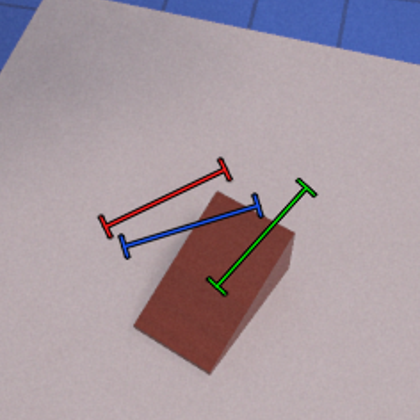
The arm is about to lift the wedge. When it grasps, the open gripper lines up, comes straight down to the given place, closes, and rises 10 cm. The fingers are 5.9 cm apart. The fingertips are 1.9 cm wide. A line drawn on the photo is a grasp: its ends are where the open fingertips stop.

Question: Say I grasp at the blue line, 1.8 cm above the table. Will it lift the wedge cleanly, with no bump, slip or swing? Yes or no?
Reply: No
